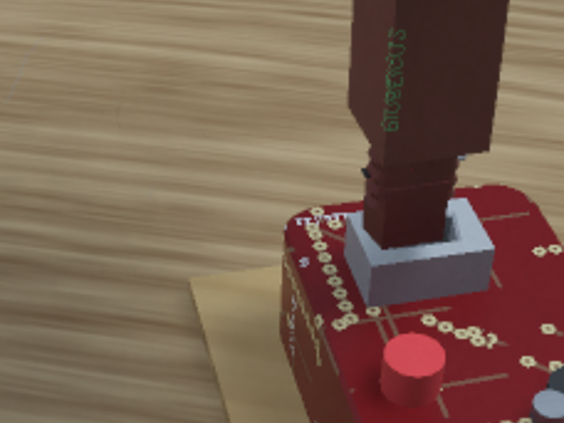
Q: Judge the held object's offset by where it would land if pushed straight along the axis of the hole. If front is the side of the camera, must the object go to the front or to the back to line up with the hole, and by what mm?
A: To the back, 7 mm.
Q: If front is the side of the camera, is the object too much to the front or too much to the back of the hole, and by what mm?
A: Too much to the front, 7 mm.
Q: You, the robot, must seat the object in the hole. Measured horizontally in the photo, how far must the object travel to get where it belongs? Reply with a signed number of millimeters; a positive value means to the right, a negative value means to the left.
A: +2 mm
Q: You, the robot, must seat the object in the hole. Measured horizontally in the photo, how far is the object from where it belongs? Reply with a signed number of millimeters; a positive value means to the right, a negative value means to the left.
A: -2 mm
